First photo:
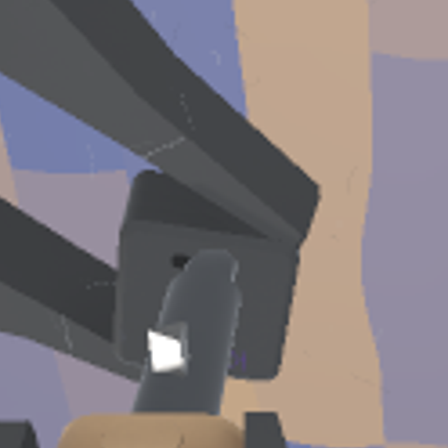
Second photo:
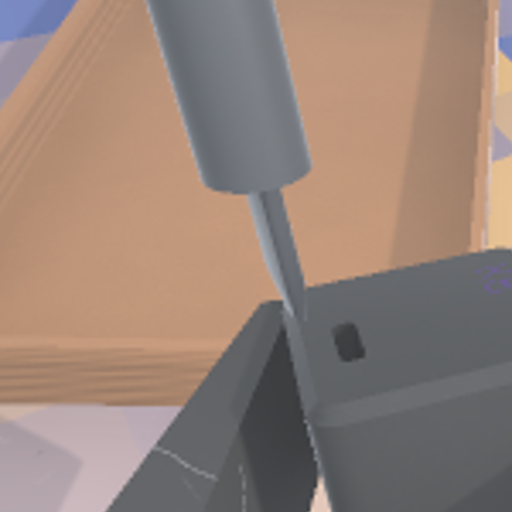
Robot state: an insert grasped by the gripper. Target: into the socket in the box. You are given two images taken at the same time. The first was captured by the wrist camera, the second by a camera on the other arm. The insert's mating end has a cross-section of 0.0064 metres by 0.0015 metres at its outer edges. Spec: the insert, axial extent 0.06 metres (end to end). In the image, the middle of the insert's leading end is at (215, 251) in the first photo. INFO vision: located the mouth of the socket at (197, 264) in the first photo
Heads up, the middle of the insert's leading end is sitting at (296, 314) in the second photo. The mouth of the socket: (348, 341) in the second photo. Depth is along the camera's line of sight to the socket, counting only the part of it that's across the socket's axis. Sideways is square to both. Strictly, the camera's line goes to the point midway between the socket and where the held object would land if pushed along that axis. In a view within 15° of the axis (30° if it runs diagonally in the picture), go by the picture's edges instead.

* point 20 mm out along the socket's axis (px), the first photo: (189, 342)
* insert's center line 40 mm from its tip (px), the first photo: (172, 428)
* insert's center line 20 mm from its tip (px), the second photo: (228, 64)
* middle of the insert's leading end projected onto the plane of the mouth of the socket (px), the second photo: (302, 339)
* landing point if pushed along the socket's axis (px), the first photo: (215, 243)

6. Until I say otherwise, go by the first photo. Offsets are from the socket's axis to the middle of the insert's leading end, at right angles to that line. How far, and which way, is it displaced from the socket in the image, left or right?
2 mm right

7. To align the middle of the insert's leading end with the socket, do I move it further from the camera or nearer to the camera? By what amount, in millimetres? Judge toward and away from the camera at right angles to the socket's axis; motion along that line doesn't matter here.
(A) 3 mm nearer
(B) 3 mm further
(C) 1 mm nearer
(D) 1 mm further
B

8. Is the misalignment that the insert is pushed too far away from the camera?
No

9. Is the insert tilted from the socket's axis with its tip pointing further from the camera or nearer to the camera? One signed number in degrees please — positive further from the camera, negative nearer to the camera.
0

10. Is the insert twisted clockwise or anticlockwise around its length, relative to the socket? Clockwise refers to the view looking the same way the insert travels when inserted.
anticlockwise

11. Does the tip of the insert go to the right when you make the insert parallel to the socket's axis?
no

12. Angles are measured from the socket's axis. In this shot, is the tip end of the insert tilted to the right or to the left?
It's tilted to the right.
